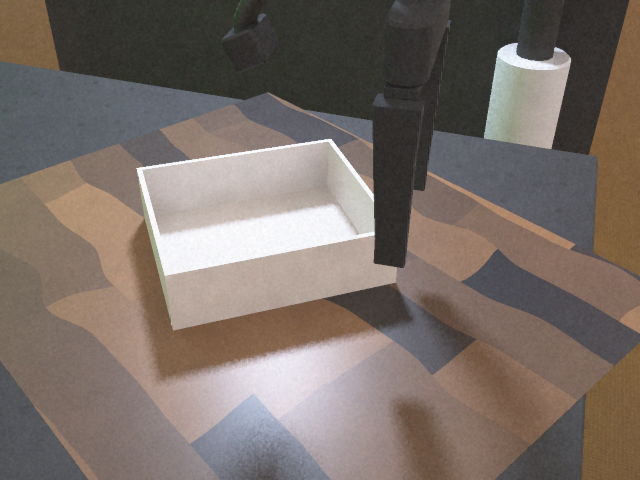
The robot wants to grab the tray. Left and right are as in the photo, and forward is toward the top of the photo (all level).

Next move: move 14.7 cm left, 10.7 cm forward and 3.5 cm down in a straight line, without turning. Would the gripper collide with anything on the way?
Yes.
